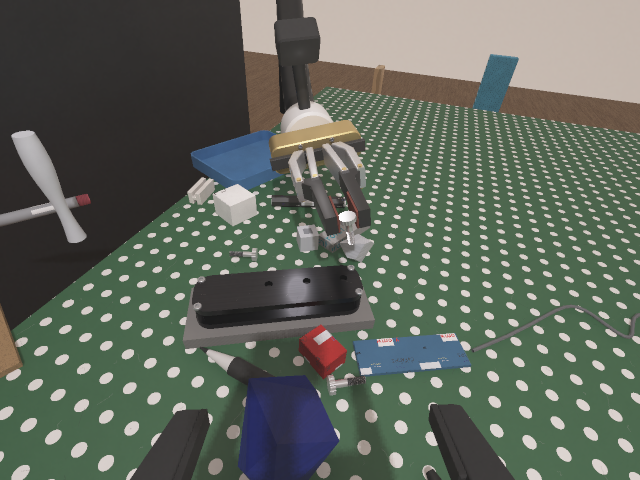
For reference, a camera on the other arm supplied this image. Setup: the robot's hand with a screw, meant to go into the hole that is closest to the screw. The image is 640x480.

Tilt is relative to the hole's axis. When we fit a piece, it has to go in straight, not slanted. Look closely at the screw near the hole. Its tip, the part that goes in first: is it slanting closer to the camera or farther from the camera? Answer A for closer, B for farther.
B
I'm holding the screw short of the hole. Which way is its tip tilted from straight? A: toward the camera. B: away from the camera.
B
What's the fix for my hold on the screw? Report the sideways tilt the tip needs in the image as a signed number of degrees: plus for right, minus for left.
-13°
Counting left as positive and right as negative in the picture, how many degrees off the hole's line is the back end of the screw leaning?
13°
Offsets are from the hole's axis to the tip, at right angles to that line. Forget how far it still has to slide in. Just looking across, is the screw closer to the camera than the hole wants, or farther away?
farther away
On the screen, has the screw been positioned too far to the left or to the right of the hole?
It has been positioned too far to the right.
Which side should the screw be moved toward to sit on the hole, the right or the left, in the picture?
left
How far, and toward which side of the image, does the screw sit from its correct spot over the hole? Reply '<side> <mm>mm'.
right 2.8mm
